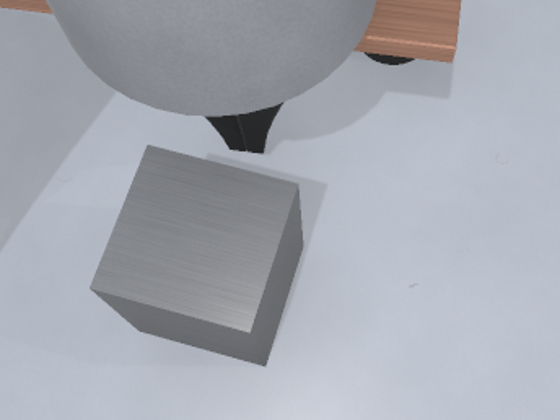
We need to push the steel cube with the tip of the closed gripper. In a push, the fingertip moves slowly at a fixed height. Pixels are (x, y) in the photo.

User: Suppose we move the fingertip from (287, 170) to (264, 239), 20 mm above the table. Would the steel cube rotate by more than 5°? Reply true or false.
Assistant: true
